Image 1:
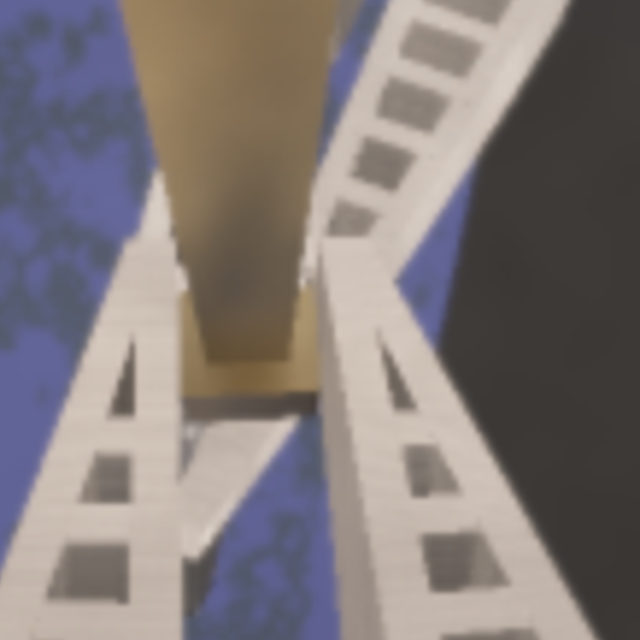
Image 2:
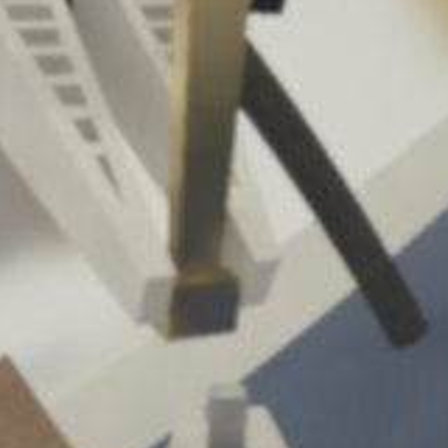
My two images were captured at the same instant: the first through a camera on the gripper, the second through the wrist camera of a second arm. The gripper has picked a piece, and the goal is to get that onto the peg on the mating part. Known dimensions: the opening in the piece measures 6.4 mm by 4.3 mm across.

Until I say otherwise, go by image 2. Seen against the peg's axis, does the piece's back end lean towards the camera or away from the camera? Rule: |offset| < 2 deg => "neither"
neither
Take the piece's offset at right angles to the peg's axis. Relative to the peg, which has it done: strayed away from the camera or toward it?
toward
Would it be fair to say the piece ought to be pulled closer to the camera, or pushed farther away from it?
pushed
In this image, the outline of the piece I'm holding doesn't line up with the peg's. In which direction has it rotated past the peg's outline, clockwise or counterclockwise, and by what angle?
Counterclockwise, 24.4°.
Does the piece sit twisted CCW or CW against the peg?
It sits twisted 24.4° CCW.
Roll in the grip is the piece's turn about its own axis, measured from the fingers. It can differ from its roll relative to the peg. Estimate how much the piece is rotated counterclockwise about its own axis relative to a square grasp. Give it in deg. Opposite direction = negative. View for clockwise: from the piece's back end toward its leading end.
0.5
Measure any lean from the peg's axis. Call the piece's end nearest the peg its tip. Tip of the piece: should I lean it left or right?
Right.
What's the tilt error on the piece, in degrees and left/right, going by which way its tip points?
3.8° left
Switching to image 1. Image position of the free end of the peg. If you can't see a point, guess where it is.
(170, 408)
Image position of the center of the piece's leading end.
(248, 371)
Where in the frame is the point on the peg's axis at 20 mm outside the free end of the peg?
(171, 342)
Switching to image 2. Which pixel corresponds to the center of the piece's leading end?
(189, 325)
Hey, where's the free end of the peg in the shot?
(227, 386)
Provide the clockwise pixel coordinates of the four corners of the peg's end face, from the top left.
(210, 381), (244, 381), (245, 390), (211, 391)
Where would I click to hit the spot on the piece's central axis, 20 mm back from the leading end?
(199, 185)
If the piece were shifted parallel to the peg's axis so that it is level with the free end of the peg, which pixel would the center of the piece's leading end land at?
(188, 395)
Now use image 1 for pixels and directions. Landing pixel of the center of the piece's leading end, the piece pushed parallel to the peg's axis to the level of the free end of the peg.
(242, 405)
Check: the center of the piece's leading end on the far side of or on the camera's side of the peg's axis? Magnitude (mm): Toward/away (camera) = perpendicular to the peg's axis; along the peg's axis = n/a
0.8 mm to the far side
